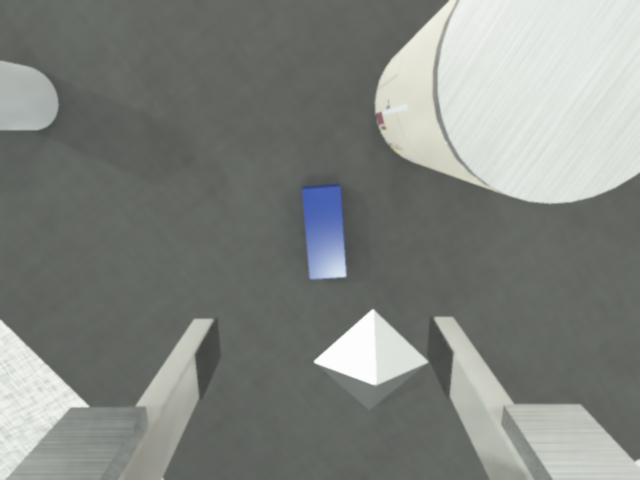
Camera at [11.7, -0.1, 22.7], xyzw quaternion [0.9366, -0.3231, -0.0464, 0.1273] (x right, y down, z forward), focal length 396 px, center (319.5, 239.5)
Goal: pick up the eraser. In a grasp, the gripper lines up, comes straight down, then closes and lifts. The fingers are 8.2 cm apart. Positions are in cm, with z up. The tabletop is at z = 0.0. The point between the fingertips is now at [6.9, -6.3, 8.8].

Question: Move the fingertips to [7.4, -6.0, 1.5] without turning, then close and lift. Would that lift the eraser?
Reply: No

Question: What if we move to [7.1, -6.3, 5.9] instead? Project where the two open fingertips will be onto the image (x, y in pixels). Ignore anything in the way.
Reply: [237, 304] and [414, 303]

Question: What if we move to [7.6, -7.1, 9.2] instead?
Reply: [243, 348] and [456, 347]
